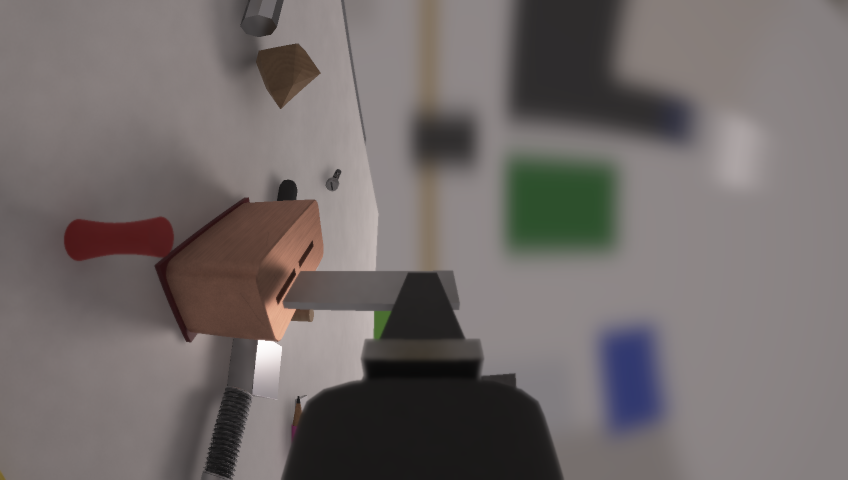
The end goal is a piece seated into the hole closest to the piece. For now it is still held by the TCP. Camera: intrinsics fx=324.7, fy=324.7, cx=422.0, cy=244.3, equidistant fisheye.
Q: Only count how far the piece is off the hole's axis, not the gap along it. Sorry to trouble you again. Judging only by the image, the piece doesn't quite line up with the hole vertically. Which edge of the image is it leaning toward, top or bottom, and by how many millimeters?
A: Bottom, 2 mm
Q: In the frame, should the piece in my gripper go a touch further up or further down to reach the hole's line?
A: up
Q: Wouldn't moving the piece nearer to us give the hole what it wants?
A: No
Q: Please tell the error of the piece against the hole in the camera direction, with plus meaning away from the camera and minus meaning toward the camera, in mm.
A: -4 mm
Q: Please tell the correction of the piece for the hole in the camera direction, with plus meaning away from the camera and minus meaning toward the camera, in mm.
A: +4 mm
